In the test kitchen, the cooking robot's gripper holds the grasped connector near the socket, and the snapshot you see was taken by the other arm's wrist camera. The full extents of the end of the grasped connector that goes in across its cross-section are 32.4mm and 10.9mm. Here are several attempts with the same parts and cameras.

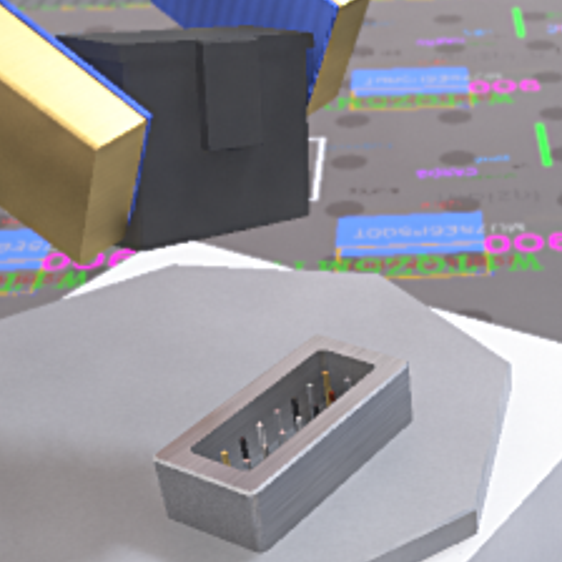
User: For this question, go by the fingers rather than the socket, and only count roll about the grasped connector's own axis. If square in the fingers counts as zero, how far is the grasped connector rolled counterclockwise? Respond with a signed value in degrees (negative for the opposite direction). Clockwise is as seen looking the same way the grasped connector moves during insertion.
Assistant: -4.0
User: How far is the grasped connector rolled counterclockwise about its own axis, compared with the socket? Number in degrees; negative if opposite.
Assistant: -4.6
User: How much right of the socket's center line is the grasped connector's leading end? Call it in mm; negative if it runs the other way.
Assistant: -7.2
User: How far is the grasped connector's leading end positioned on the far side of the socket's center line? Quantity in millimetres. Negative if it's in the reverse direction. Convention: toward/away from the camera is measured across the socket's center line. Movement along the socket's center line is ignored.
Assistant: 3.8
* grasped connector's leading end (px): (205, 226)

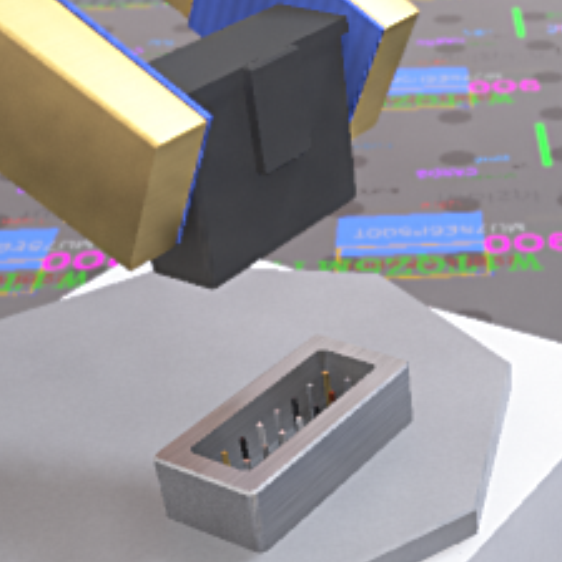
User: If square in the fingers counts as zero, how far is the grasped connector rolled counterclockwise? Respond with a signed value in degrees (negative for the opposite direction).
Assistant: 0.0
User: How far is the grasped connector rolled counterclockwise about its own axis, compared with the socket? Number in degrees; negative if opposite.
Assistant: 0.0
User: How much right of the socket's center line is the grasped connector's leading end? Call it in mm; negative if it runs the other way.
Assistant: 0.0
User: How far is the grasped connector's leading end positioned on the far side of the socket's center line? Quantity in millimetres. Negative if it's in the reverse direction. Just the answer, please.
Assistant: 0.0
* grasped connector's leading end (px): (259, 232)

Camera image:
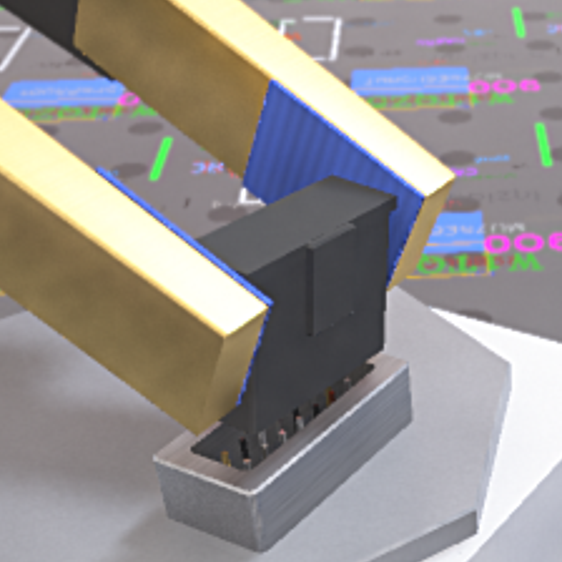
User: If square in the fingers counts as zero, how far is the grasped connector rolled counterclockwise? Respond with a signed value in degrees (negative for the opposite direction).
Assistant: -0.2
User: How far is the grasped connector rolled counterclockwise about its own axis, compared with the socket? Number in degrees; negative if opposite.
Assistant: 0.0
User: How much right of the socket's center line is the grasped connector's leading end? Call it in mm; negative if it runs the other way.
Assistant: 1.9
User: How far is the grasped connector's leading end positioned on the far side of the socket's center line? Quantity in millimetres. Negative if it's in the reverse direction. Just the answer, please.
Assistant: -1.8
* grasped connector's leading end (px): (295, 378)

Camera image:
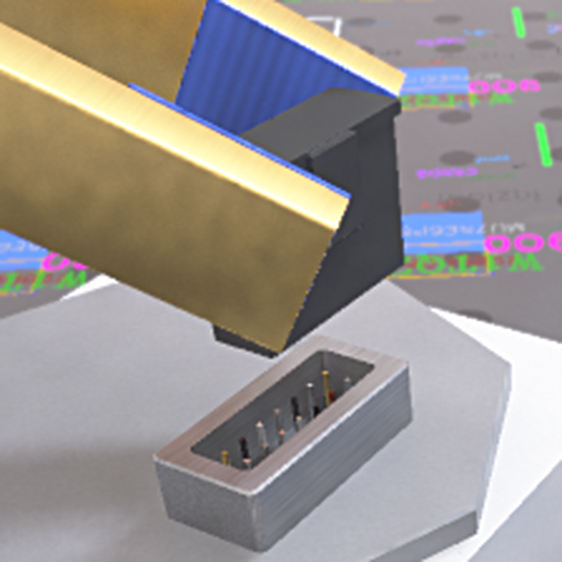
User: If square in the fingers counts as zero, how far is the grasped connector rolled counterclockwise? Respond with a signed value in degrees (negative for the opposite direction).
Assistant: -25.1
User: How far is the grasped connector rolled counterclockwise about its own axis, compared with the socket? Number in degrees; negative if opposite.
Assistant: -1.0
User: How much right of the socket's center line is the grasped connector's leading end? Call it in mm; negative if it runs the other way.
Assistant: 6.2
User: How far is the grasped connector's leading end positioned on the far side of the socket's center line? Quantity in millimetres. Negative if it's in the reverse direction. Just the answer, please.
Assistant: 1.4
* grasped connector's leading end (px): (314, 300)

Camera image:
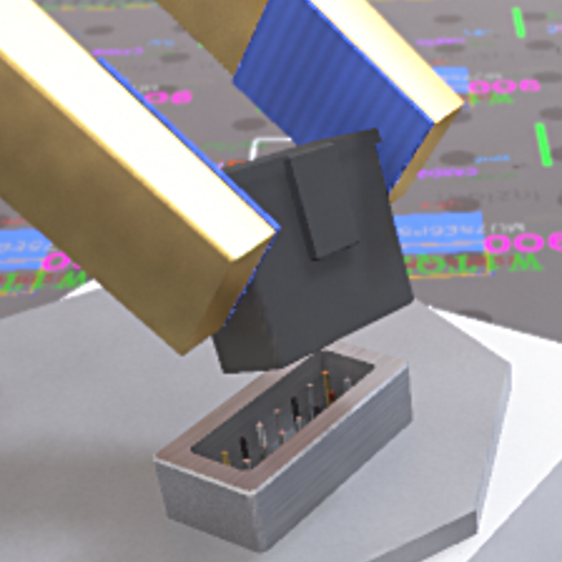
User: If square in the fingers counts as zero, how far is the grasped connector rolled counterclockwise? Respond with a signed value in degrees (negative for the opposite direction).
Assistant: 1.7
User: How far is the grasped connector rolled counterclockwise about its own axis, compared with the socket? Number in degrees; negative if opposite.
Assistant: 1.7
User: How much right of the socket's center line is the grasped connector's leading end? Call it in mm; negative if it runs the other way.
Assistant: 6.8
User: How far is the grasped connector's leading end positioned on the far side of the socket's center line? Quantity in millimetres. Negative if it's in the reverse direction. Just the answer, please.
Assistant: -7.1
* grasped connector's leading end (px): (324, 336)

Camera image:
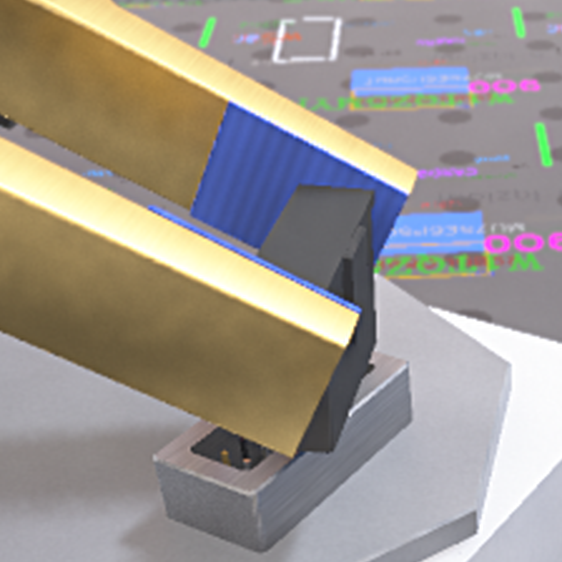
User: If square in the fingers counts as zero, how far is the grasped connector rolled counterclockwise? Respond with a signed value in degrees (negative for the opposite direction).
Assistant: 0.0
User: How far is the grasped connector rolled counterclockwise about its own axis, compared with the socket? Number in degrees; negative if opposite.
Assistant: 23.2
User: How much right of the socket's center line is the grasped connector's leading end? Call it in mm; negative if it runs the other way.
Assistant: 5.5
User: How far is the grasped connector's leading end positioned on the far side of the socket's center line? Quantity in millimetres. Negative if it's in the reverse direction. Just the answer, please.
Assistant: -2.0
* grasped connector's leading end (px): (321, 390)

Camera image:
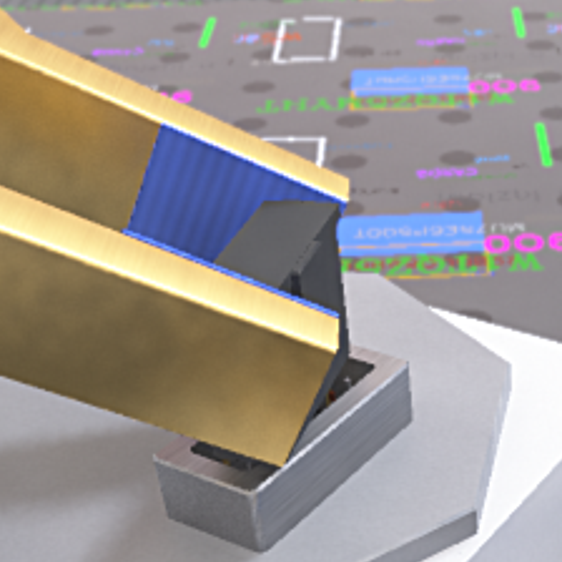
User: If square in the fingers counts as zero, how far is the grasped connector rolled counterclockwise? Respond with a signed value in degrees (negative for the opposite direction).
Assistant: -15.7
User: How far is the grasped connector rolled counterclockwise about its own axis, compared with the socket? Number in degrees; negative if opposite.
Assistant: 17.9
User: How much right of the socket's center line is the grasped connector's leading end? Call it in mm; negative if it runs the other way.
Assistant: 0.1
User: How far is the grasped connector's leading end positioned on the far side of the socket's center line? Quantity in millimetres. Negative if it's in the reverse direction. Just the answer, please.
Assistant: -0.1
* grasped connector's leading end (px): (286, 402)

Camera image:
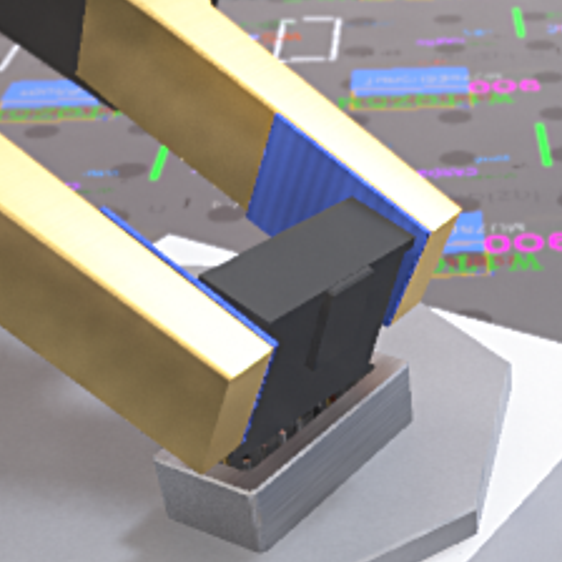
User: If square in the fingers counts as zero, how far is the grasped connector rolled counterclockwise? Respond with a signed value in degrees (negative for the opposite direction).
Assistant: -0.9
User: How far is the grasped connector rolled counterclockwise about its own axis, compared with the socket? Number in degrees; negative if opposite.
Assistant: 0.0
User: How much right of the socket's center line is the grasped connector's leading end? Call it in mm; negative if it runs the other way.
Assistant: -0.8
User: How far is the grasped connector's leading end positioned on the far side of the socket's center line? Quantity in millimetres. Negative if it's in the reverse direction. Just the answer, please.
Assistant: -3.7
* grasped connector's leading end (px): (278, 393)
